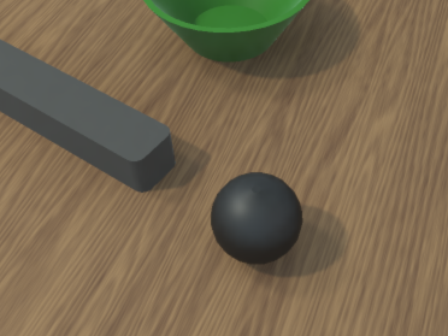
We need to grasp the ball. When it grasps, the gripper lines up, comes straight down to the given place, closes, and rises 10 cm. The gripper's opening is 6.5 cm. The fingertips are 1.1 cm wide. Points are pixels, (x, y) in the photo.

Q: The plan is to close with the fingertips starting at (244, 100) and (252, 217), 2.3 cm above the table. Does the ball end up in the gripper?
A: No.
